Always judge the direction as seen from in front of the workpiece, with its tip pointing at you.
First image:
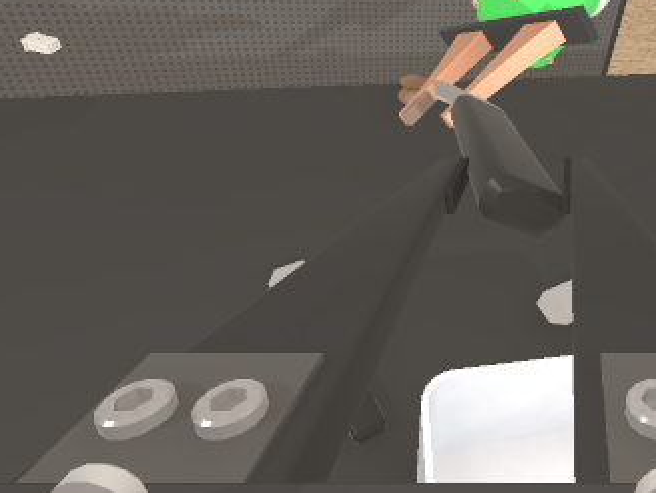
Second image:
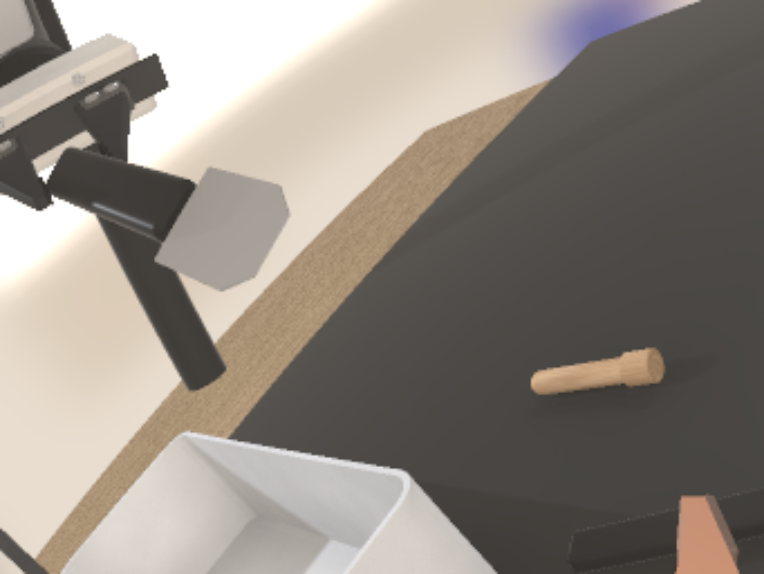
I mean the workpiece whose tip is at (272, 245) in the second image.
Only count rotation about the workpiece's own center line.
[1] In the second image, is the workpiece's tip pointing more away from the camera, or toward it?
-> Toward
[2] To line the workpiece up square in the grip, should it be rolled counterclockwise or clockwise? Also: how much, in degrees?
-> Clockwise, 28°
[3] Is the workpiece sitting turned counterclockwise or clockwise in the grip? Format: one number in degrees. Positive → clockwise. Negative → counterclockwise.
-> -28
